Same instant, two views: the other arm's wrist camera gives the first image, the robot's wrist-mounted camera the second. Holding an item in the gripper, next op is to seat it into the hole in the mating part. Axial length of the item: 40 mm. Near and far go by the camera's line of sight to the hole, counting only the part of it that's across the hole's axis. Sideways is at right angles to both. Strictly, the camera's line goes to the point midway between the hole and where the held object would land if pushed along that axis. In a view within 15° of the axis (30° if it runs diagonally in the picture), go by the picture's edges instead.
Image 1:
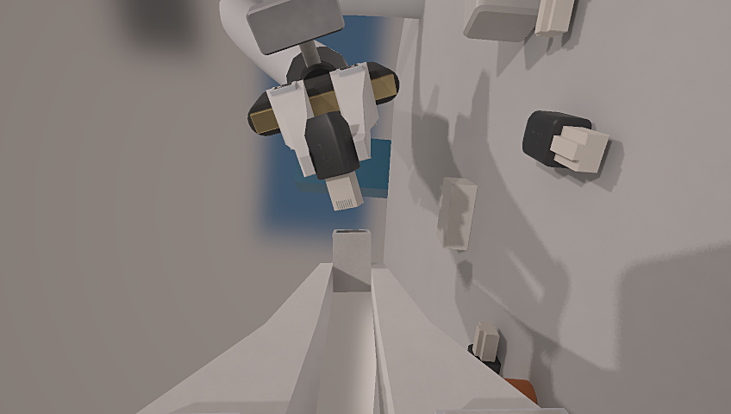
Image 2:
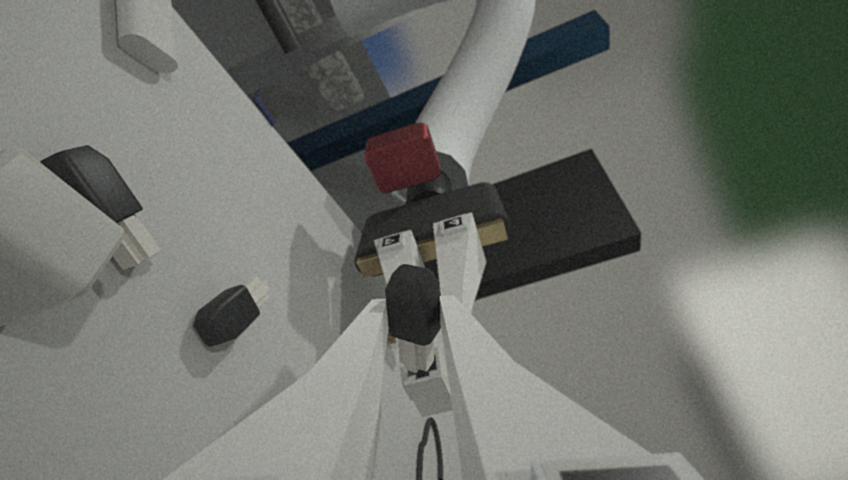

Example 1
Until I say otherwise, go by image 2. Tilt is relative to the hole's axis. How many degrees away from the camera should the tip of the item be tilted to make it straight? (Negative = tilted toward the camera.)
3°
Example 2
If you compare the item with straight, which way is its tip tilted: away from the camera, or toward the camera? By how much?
Toward the camera, 3 degrees
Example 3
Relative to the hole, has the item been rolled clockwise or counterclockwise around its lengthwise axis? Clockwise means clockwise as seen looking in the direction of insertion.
Clockwise
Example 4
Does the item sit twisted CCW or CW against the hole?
It sits twisted 28° CW.
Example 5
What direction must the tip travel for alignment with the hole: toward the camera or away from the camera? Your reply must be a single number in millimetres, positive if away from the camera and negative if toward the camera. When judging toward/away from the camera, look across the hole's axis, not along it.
6
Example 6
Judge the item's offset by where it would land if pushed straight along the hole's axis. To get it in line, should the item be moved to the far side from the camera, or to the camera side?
To the far side from the camera, 6 mm.
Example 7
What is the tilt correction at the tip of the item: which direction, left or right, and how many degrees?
Right, 17°
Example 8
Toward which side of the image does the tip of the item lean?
Left
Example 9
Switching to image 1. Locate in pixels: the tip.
(349, 206)
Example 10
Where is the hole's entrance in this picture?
(351, 231)
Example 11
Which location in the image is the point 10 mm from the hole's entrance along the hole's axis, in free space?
(351, 207)
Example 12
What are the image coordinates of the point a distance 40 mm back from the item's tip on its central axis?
(322, 116)
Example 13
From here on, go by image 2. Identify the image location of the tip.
(416, 361)
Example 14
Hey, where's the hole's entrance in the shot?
(421, 365)
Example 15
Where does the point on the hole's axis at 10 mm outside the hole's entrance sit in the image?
(414, 350)
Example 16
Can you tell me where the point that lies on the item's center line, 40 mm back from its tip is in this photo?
(411, 273)
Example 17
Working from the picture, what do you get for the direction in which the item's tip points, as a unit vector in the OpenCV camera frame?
[0.04, 0.88, 0.47]
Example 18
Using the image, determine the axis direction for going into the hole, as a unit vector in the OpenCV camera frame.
[0.30, 0.77, 0.57]
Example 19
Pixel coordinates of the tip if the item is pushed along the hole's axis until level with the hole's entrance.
(424, 377)
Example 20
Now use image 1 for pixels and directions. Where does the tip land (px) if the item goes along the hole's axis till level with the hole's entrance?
(349, 229)
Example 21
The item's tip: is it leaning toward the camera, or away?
away
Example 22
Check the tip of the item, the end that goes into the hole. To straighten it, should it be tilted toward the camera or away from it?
Toward the camera
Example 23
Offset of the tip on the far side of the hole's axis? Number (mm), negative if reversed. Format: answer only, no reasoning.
6
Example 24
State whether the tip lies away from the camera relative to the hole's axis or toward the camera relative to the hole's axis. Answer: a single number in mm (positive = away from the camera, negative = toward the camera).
6
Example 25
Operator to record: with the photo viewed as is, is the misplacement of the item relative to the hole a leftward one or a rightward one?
Leftward
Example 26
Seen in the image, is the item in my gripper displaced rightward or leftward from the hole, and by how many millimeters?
Leftward, 1 mm
